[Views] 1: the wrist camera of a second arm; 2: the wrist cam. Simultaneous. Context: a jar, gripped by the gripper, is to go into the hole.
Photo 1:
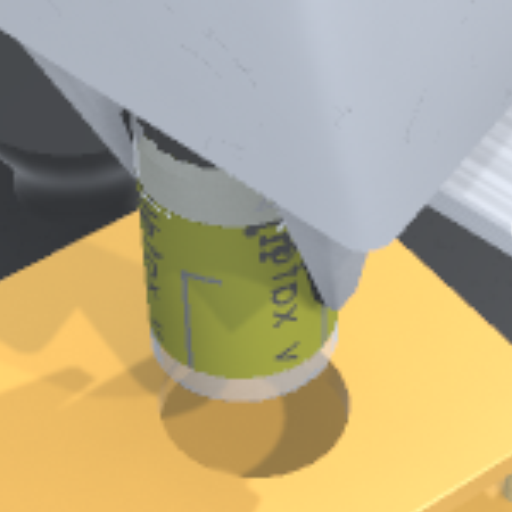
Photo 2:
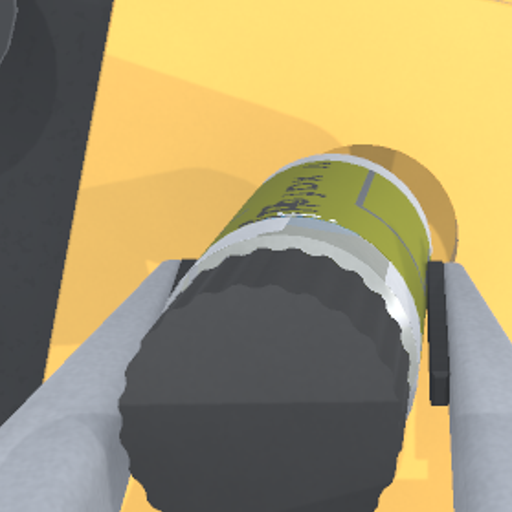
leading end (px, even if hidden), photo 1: (244, 341)
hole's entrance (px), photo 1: (254, 402)
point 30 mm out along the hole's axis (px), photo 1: (258, 271)
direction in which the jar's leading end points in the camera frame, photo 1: [0.03, 0.64, 0.77]
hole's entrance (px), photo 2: (363, 237)
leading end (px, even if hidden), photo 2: (335, 245)
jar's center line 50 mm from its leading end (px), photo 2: (276, 384)
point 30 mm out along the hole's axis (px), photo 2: (355, 302)
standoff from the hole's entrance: 10.2 mm
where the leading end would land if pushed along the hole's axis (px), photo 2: (339, 226)
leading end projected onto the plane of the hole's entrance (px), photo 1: (243, 384)
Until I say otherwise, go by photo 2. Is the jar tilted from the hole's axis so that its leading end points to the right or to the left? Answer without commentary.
right
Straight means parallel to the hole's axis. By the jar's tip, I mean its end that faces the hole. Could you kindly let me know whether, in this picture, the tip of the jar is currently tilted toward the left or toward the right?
The tip is tilted toward the right.
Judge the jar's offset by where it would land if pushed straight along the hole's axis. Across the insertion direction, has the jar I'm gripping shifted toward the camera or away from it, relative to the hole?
It has shifted toward the camera.
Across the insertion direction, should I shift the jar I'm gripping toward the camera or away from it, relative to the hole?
I should shift it away from the camera.
